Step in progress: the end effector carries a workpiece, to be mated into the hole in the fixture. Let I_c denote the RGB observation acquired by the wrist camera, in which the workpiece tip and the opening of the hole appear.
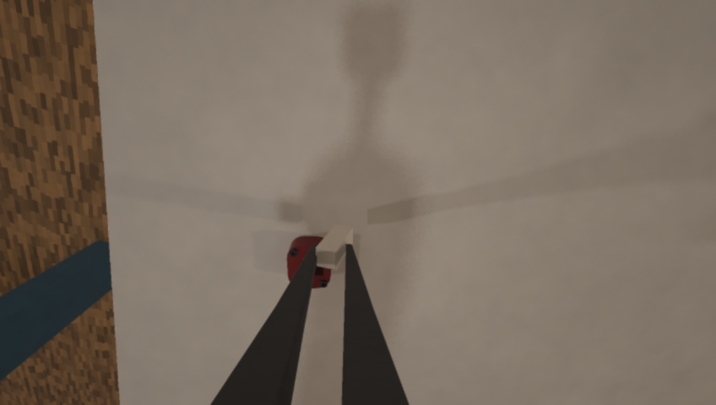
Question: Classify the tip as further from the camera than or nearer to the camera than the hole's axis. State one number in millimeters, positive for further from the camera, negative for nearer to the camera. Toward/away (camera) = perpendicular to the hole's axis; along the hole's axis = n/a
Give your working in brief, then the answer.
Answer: Tip at [344, 233], hole at [314, 268]
Gap along the axis ≈ 2.3 mm
Pushed straight in, it lands at [344, 231]
Its miss has a component of 39.5 px nearer to the camera
Scale that way ≈ 1.12 px/mm
Offset = 39.5 / 1.12 = 35.3 mm
Answer: -35.3
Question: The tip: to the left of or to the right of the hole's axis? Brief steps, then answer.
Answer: Tip at [344, 233], hole at [314, 268]
Gap along the axis ≈ 2.3 mm
Pushed straight in, it lands at [344, 231]
Its miss has a component of 26.3 px to the right
Scale that way ≈ 1.31 px/mm
Offset = 26.3 / 1.31 = 20.1 mm
Answer: Right
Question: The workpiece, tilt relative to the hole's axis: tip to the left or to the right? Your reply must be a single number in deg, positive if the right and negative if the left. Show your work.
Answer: Tip at [344, 233]
30 mm back along its center line: [329, 254]
If it were straight, that would be at [344, 257]
The difference has a component of 15.9 px to the left
At about 1.61 px/mm, that's 15.9 / 1.61 = 9.9 mm
Its back end leans asin(9.9 / 30) = 19° that way, so its tip points to the right
Answer: 19
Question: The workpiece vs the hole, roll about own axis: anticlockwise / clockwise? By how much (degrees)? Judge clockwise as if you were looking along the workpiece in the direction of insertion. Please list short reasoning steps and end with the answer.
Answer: Across its tip, its midline runs from [336, 232] to [352, 234]
Matched to the hole, that would run from [336, 231] to [352, 234]
So it's rolled about 2° anticlockwise
Answer: Anticlockwise, 2°
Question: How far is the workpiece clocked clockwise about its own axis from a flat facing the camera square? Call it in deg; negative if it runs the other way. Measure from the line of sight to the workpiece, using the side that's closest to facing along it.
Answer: -31
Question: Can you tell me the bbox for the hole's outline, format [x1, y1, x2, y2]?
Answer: [306, 261, 323, 276]
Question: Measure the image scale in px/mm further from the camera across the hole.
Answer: 1.1
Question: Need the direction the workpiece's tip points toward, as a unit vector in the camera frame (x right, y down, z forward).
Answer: [0.31, -0.32, 0.90]
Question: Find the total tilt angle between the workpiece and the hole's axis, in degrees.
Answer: 19°
